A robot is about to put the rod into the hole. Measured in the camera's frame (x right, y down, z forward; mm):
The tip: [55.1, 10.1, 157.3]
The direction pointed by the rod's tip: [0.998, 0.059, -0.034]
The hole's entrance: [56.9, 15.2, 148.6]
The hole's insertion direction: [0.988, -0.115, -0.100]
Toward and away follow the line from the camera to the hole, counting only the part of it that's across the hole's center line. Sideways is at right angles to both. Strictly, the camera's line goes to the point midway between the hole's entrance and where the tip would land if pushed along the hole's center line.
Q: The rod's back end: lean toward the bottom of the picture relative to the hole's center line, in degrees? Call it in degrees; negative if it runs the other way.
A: -9

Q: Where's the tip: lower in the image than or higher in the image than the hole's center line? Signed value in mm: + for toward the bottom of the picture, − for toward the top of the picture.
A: -6

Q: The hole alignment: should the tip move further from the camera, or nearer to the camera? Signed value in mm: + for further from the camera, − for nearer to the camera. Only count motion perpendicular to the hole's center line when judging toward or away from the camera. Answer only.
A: -8

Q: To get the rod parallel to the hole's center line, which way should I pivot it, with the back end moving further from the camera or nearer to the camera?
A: Further
